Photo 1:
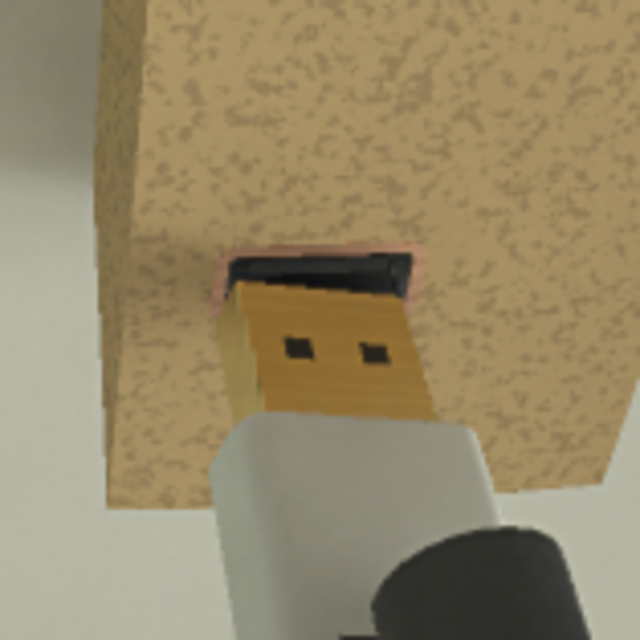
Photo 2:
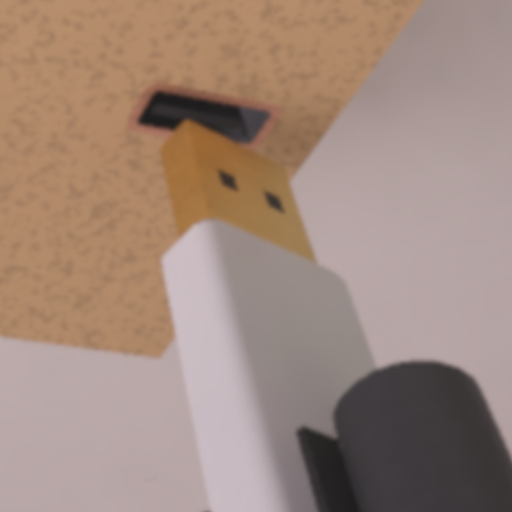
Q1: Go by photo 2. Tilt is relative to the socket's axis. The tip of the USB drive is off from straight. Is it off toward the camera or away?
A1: away
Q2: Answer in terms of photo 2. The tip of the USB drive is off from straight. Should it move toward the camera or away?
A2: toward
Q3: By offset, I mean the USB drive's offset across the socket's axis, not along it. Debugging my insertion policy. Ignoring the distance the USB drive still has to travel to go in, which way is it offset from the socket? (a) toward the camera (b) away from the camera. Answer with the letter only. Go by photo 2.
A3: b
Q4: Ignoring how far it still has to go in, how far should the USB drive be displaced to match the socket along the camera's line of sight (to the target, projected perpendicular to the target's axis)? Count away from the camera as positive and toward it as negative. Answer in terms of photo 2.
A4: -1.4 mm
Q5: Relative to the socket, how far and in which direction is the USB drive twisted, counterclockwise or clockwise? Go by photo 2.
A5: It's twisted 14° clockwise.
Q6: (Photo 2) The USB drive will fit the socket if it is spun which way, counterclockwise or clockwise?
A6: counterclockwise
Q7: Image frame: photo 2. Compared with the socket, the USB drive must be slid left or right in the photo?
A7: Left
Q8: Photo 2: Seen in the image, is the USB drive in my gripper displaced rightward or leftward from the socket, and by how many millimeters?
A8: Rightward, 0.6 mm
